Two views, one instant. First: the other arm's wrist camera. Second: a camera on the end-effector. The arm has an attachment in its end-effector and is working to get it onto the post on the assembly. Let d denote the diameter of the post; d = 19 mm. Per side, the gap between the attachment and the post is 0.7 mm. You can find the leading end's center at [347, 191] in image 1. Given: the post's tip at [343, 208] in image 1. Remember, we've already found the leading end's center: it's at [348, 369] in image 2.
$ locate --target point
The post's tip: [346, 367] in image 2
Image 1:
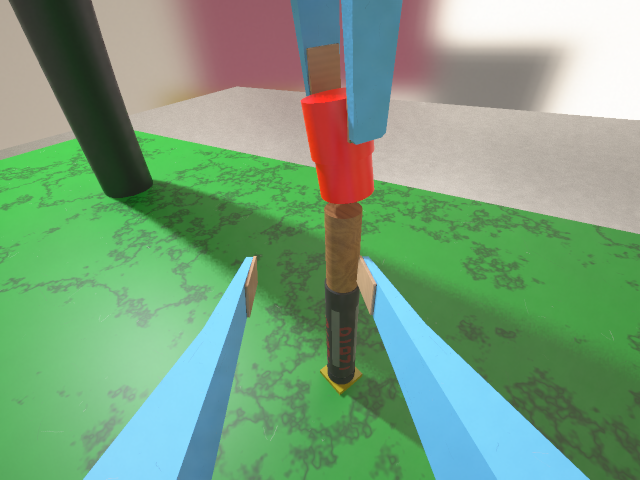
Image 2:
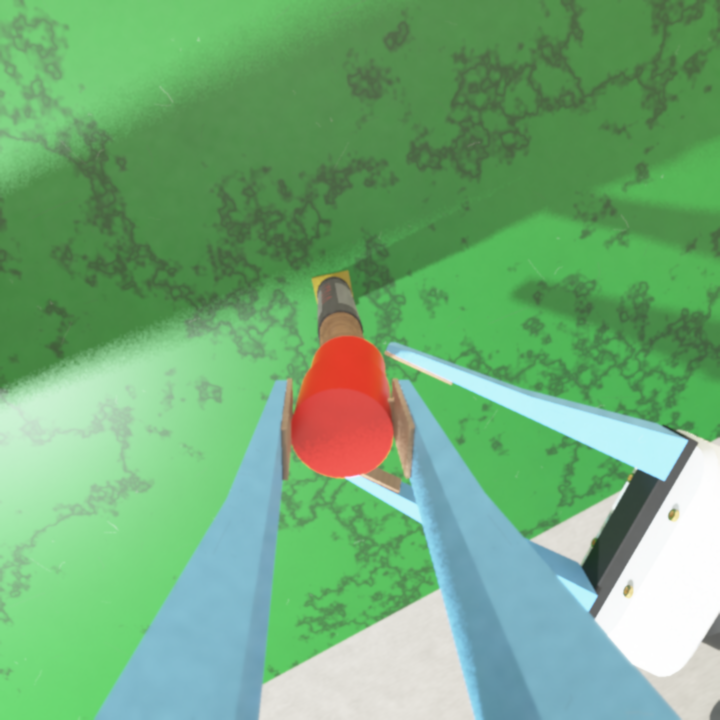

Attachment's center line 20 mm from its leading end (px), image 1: [342, 150]
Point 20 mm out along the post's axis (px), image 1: [343, 170]
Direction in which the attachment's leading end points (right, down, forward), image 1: [0.17, 0.81, 0.56]
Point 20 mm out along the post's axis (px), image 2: [349, 386]
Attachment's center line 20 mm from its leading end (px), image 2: [345, 396]
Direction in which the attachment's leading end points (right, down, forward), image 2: [0.02, -0.40, 0.92]
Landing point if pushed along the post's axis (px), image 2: [346, 361]
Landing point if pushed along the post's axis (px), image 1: [346, 207]
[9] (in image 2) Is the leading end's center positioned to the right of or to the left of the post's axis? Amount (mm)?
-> 0 mm
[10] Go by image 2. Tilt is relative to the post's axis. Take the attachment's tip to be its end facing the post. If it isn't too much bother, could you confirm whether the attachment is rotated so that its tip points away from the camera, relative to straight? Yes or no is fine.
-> No
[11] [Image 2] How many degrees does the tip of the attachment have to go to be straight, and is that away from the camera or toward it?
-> 4°, away from the camera
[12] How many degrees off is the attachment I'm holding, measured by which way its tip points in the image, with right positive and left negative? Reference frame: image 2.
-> 7°
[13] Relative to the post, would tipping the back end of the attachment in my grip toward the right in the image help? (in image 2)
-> Yes
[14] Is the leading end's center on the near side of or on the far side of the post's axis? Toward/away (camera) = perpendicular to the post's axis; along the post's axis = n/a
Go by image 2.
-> Near side
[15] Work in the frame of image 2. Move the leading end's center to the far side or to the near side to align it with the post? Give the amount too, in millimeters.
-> 2 mm to the far side
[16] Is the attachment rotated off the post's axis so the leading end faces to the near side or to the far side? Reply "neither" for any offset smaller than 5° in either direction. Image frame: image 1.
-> neither
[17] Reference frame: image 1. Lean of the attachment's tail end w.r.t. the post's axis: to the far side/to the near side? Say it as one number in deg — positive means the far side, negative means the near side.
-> +2
